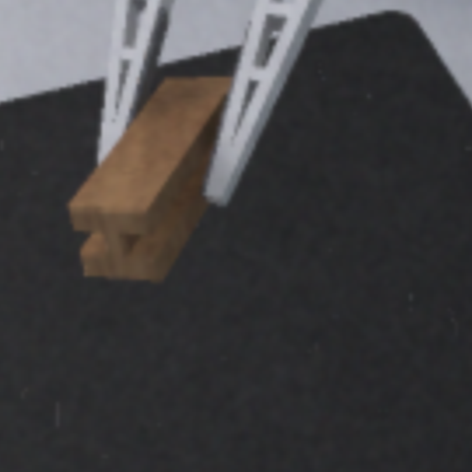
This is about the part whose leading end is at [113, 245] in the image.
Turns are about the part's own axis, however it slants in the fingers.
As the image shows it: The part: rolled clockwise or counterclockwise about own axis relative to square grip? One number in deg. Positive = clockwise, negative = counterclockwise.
-11
